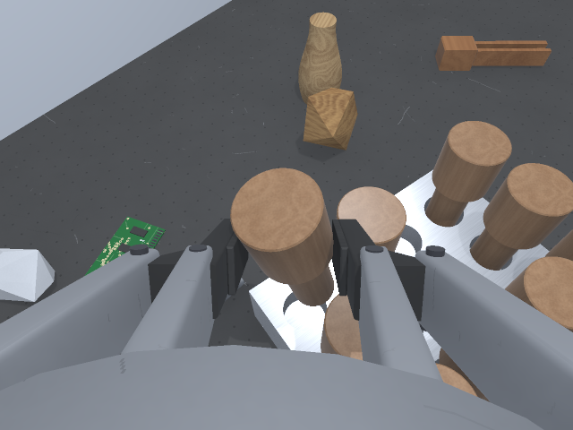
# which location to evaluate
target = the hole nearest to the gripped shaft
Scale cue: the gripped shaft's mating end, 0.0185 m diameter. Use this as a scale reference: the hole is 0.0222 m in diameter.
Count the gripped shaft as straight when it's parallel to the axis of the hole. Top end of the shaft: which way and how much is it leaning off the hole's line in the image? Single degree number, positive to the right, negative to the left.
-11°

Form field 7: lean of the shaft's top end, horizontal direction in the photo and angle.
Left, 11°

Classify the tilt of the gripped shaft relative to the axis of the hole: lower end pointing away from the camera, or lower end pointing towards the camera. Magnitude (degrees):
5° away

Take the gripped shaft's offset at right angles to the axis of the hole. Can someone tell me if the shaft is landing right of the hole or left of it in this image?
It's landing right of it.

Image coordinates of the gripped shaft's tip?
[313, 285]

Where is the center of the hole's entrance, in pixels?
[305, 309]

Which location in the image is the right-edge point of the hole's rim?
[327, 310]

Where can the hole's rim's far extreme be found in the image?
[306, 288]

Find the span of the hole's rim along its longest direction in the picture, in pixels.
44

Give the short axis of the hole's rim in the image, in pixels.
42

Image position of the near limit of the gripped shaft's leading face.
[313, 306]

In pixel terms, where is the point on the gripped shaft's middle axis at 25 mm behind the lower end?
[303, 265]

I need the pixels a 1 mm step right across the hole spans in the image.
2.0

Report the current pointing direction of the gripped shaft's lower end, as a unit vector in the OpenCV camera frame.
[0.21, 0.48, 0.85]

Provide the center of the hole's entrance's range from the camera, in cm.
21.1 cm

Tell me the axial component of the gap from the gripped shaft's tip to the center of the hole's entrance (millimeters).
28.7

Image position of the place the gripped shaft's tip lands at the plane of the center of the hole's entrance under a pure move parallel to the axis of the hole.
[311, 309]

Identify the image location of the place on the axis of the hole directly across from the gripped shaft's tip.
[306, 285]

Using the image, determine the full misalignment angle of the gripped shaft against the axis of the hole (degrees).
12
